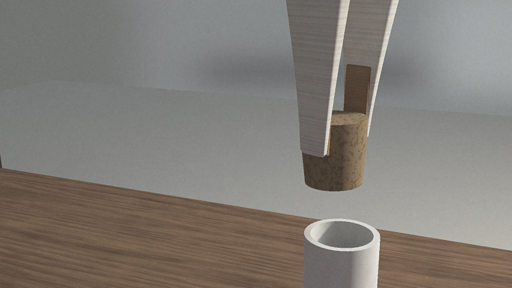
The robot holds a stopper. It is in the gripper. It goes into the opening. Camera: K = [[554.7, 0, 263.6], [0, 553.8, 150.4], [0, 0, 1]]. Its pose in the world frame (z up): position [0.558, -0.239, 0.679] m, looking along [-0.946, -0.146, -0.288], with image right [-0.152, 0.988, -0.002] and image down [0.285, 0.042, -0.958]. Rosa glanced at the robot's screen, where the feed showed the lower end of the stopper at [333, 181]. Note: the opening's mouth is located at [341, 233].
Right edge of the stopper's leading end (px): [362, 182]
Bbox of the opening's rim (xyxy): [310, 221, 373, 248]
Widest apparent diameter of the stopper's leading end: 57 px
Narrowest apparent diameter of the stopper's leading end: 18 px
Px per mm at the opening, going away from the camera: 0.8
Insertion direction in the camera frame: [0.00, 0.96, 0.29]
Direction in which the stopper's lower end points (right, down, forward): [0.03, 0.96, 0.27]
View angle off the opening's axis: 65.0 degrees
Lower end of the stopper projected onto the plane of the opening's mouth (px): [331, 230]
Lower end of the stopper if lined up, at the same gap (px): [343, 184]
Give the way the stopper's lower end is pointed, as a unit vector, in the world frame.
[0.01, 0.03, -1.00]
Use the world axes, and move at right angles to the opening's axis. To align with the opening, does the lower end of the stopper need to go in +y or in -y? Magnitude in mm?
+y, 5 mm
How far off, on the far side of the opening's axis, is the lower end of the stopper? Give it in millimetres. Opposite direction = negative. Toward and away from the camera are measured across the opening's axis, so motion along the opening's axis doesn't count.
+3
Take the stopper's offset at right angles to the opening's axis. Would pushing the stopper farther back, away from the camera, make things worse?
Yes
